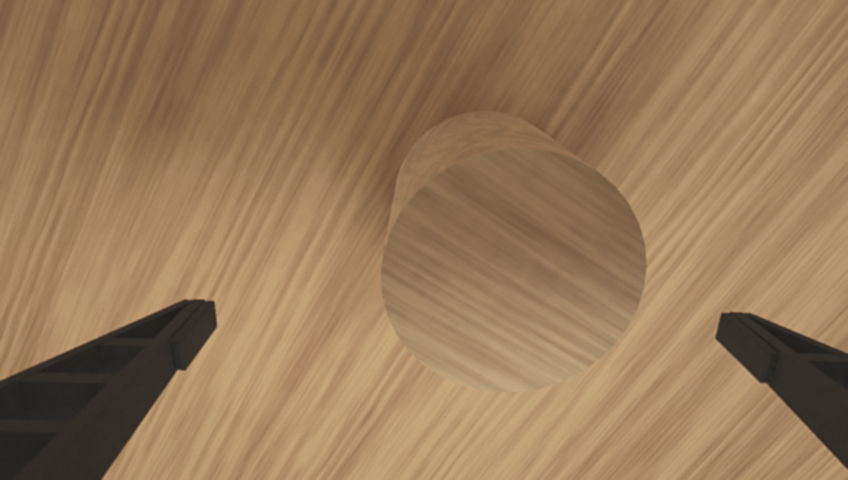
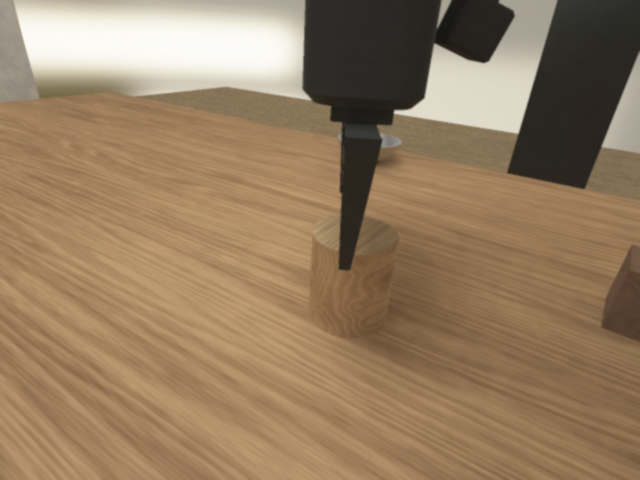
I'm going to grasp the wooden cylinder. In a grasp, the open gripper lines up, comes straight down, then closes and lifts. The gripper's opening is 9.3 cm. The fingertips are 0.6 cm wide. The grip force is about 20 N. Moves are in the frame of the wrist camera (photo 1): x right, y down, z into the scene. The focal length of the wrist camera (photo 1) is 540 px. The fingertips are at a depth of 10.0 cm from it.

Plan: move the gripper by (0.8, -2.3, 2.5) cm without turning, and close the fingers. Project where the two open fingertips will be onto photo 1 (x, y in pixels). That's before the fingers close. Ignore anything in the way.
(293, 200) and (693, 210)

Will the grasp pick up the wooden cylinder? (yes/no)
yes

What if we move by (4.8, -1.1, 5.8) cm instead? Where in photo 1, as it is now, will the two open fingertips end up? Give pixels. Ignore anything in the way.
(458, 249) and (774, 256)

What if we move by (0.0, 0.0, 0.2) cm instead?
(220, 312) and (712, 323)

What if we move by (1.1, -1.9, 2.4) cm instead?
(304, 214) and (707, 224)
